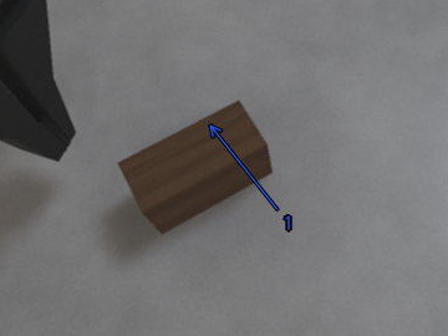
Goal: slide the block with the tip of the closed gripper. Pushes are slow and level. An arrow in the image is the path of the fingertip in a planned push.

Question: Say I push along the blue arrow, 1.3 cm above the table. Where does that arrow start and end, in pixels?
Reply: From (277, 209) to (210, 125)

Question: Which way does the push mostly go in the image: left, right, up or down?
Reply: up

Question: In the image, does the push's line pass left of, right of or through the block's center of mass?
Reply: Right of it

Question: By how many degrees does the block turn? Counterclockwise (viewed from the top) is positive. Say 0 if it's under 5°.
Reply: 66
